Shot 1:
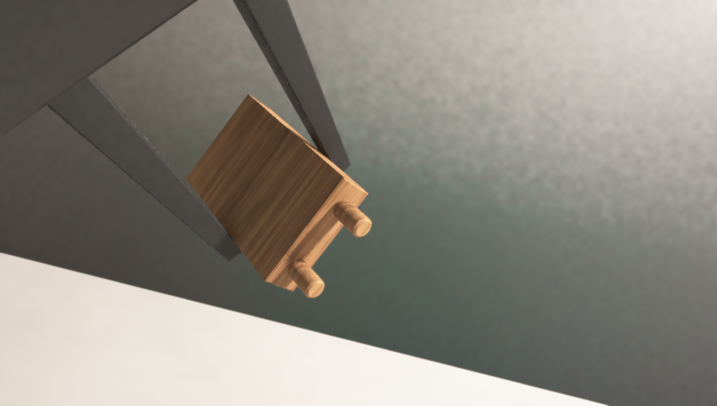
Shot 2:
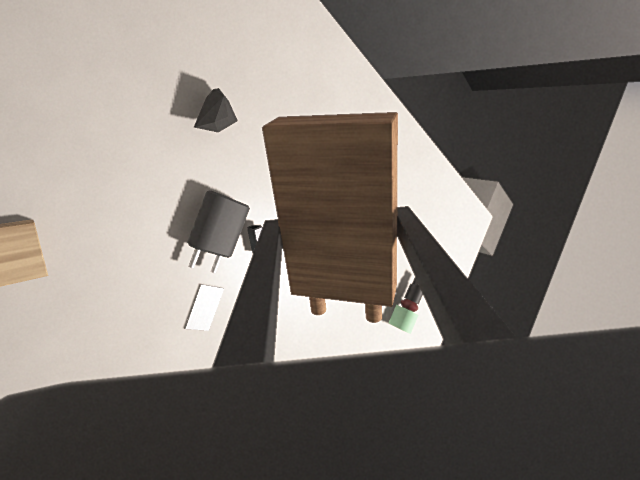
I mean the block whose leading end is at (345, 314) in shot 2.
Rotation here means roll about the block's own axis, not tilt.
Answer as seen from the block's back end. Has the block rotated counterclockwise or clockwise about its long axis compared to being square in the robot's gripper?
clockwise
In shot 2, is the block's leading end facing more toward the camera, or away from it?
away
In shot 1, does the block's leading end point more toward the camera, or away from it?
toward
